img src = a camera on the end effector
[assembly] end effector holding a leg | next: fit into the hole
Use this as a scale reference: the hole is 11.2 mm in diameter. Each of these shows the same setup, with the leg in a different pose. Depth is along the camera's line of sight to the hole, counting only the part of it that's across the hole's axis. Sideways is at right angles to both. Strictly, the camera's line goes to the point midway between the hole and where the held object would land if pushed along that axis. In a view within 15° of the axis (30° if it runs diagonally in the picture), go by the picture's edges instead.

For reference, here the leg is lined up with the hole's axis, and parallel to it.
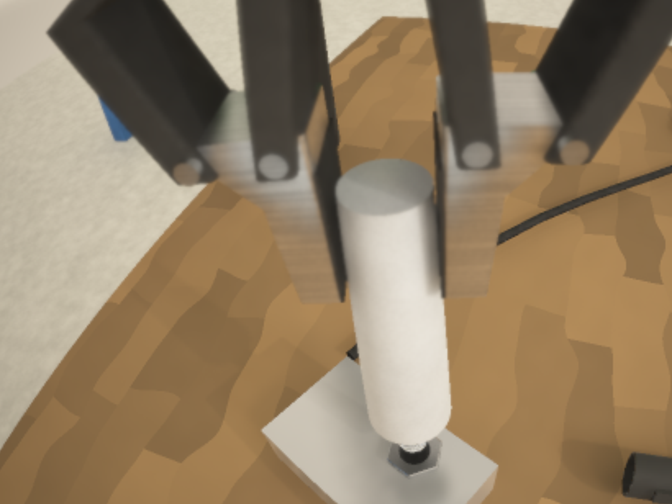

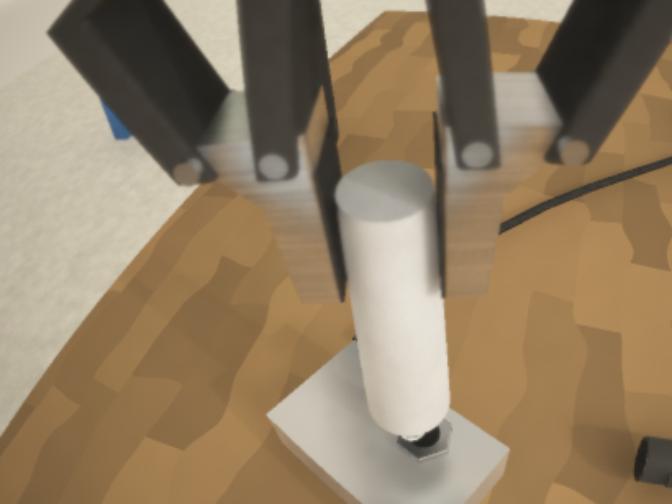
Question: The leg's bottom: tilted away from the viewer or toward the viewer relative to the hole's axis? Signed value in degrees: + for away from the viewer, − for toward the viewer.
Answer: 3
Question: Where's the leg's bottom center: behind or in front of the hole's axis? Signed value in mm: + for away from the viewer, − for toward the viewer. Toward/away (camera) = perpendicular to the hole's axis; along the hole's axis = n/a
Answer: 2
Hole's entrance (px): [424, 433]

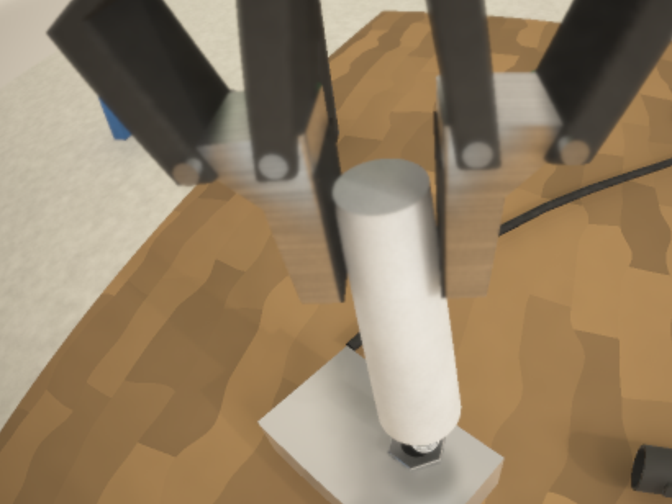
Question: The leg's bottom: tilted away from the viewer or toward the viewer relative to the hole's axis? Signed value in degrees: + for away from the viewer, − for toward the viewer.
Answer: 0
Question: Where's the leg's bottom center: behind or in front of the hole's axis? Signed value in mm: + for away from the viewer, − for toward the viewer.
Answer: 0
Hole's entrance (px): [416, 442]

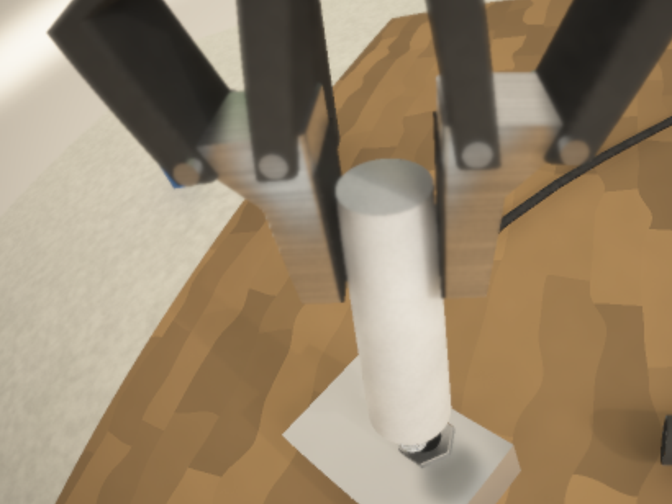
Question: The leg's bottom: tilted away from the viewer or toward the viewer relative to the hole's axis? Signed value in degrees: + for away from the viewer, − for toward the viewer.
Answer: 6
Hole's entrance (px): [425, 437]

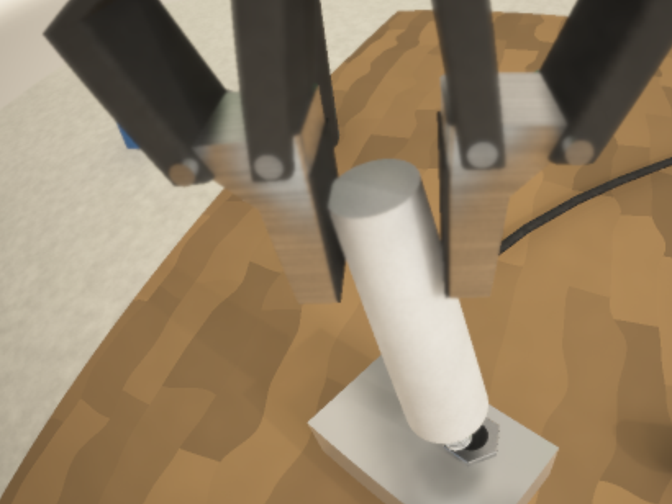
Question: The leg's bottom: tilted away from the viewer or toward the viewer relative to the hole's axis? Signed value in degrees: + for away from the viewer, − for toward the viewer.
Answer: 0
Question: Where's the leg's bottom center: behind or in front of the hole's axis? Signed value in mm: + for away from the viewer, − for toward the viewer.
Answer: -1
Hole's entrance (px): [471, 435]

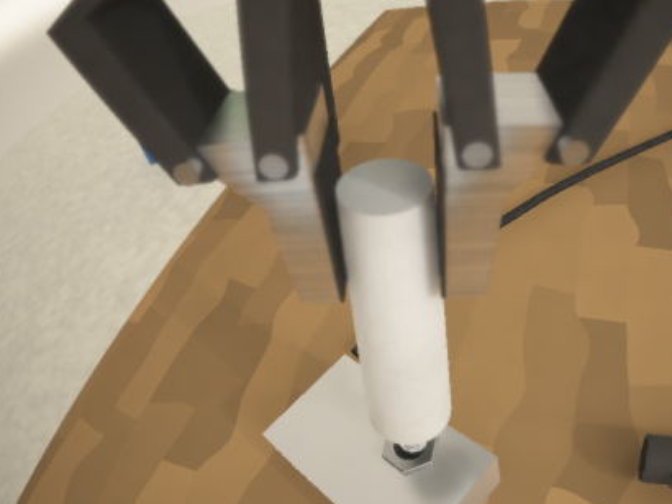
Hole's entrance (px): [409, 445]

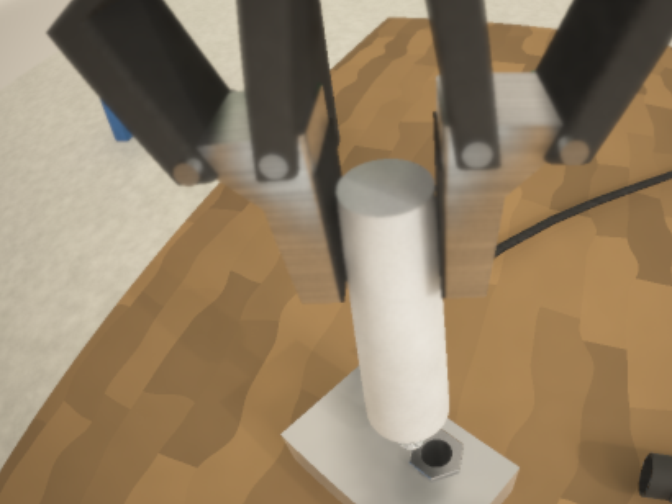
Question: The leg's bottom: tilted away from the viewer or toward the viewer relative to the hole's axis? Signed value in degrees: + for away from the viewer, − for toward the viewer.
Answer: 1
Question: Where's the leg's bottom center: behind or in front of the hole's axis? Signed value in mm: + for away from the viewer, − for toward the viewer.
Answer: 2
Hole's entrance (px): [436, 453]
